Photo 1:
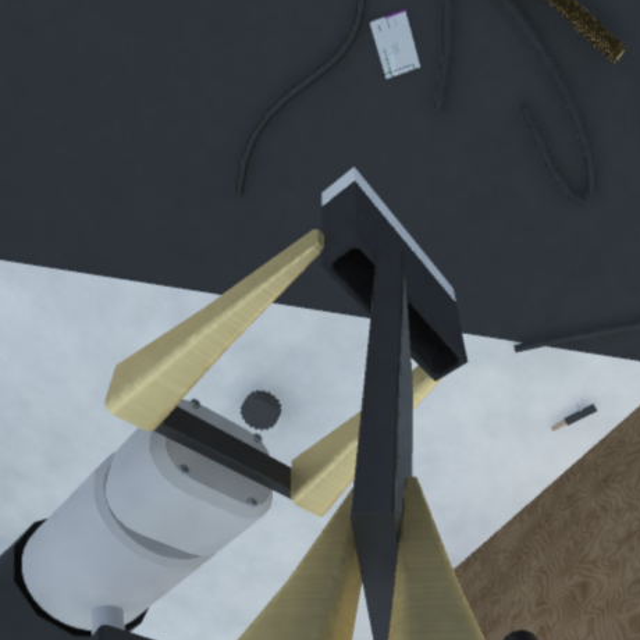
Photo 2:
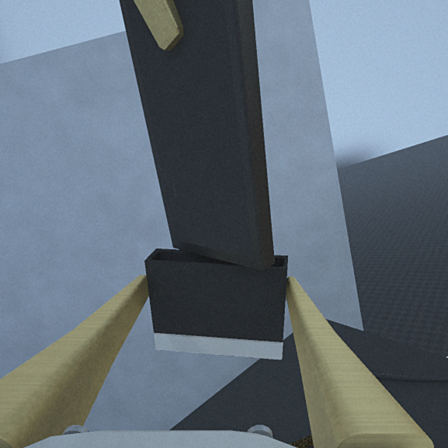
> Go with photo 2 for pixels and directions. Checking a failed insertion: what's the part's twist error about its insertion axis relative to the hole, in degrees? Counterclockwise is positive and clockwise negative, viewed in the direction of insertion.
-34°
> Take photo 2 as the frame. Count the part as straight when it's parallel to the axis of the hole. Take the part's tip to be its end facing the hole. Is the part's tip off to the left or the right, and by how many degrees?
The right, 7°
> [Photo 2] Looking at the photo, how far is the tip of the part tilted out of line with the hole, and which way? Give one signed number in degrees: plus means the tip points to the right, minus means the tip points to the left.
7°
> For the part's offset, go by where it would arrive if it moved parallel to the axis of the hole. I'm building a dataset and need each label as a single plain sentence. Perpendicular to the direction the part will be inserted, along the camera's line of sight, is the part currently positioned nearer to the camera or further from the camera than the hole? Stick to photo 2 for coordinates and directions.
It is positioned nearer to the camera.
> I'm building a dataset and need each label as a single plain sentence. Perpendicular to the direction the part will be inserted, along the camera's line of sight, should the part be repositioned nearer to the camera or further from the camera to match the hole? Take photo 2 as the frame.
It should be repositioned further from the camera.
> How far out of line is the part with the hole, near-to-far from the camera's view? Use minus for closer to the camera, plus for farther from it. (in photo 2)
-3.2 mm
